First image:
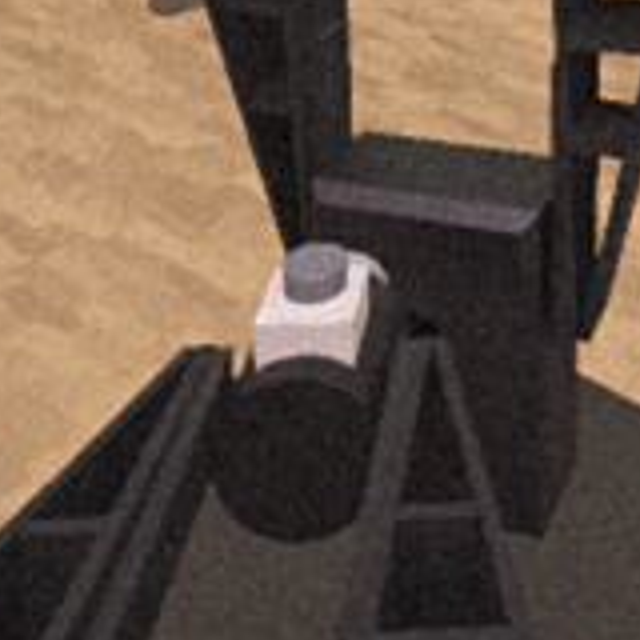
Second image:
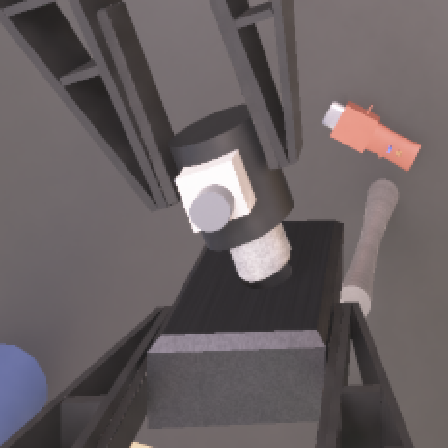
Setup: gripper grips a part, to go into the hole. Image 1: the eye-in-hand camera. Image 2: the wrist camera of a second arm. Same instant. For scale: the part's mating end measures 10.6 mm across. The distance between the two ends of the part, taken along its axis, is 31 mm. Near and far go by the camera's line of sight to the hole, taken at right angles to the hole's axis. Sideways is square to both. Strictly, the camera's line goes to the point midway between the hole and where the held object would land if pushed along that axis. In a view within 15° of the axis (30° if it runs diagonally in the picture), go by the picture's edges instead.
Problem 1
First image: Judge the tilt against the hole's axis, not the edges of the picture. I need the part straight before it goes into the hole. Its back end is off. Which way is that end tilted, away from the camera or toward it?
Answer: Toward the camera.

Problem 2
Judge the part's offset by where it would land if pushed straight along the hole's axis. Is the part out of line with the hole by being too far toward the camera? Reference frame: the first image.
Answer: Yes

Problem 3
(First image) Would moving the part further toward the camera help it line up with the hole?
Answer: No

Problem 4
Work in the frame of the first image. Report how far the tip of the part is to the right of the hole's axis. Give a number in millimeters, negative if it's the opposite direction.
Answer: -10.9

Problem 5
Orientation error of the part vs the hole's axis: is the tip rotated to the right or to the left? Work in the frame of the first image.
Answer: Left
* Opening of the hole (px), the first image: x=408, y=350
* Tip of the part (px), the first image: x=348, y=288
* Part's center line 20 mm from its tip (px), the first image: x=317, y=393
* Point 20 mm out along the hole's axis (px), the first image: x=334, y=452
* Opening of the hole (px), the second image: x=266, y=273
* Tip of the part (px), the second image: x=266, y=265
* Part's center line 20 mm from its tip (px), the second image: x=232, y=173
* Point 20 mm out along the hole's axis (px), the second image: x=266, y=186
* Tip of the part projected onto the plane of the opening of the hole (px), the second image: x=266, y=316
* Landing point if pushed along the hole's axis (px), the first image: x=387, y=243

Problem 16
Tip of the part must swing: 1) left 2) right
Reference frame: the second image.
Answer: 1

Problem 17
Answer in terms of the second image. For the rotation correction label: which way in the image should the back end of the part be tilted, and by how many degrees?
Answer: Right, 19°
